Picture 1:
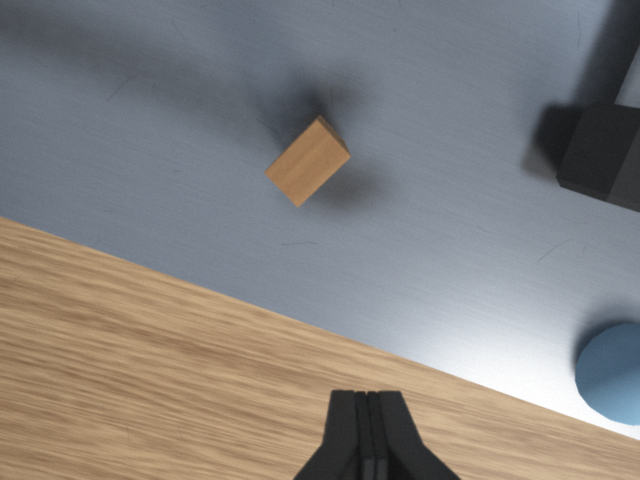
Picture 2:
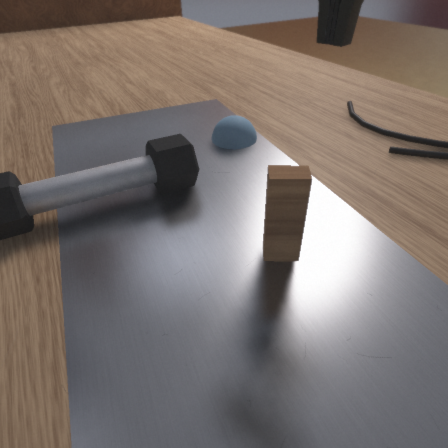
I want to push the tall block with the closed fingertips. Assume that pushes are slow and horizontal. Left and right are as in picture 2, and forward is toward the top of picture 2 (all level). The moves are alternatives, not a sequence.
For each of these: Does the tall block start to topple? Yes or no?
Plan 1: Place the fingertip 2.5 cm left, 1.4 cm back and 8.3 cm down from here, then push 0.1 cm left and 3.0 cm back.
Yes
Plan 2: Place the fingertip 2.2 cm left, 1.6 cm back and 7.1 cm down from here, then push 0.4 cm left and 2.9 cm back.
Yes
